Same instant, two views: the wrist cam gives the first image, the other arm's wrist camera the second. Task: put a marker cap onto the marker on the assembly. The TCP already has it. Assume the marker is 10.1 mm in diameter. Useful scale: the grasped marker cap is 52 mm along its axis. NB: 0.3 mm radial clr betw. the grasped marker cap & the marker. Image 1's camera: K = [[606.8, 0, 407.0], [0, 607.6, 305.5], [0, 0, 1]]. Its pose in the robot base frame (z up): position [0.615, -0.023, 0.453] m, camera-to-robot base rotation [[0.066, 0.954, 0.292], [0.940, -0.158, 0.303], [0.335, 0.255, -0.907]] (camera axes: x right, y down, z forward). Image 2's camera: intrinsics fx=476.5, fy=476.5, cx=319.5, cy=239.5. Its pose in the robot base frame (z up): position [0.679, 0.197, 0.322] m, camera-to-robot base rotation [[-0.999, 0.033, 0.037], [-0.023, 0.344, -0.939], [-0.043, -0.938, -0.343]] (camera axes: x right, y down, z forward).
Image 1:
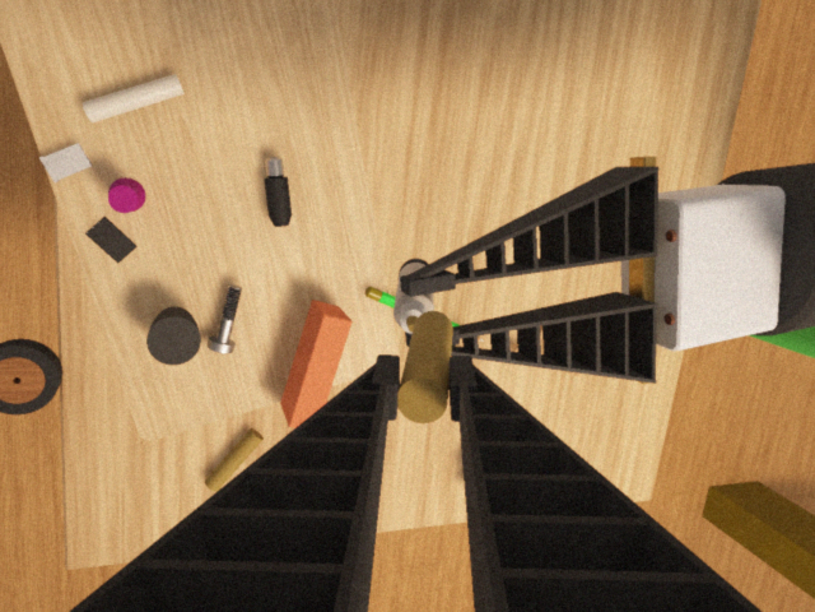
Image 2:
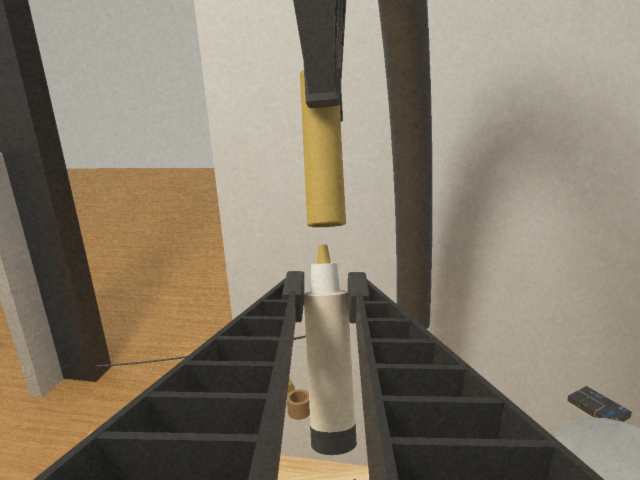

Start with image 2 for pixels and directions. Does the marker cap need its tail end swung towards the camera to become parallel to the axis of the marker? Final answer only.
Yes

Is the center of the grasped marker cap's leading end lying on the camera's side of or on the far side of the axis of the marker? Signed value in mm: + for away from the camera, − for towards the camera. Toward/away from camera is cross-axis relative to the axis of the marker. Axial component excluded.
-7.3
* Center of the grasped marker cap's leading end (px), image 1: (433,328)
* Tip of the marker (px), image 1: (412,328)
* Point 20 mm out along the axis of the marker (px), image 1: (411,350)
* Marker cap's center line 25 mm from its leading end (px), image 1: (428,358)
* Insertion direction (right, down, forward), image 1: [0.03, -0.32, 0.95]
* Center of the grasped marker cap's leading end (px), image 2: (326,225)
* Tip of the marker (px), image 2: (322,244)
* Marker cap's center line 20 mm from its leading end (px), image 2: (323,166)
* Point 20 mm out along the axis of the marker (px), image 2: (319,187)
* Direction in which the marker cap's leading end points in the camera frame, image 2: [0.05, 0.99, -0.09]
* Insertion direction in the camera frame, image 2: [0.05, 1.00, -0.03]
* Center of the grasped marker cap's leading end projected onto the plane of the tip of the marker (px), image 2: (327,244)
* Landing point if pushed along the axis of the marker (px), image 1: (433,322)
